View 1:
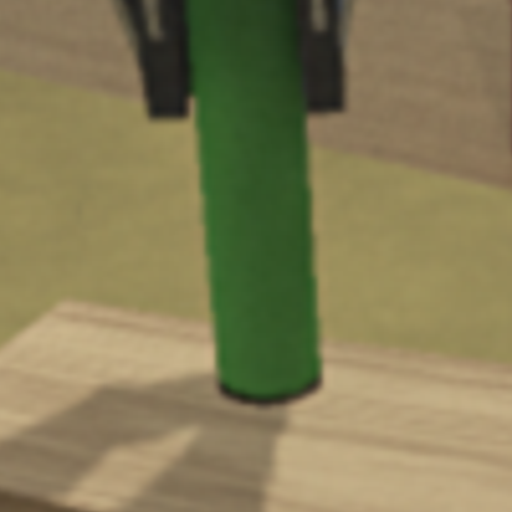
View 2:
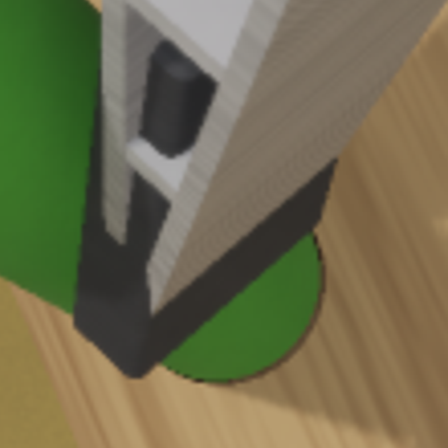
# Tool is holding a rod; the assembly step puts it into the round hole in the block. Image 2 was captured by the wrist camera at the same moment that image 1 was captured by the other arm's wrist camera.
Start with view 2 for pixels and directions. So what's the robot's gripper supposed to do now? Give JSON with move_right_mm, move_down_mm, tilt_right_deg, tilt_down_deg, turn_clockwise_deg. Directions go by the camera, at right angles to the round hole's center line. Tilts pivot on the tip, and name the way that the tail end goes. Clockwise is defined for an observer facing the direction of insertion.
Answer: {"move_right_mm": 0.0, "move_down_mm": 0.0, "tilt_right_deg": 0, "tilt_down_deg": 0, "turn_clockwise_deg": 0}
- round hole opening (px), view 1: (270, 380)
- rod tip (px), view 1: (270, 379)
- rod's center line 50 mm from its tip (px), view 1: (250, 99)
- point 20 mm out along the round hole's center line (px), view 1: (261, 273)
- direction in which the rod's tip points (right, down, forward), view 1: [0.02, 0.95, 0.30]
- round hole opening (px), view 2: (223, 282)
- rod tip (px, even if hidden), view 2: (222, 282)
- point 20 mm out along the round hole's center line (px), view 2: (172, 245)
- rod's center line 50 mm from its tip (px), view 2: (77, 173)
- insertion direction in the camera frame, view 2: [0.30, 0.09, 0.95]
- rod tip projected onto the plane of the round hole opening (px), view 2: (223, 282)
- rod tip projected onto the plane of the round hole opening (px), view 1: (270, 380)
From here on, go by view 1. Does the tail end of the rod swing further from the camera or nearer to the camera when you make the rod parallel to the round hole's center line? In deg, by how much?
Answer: 0°
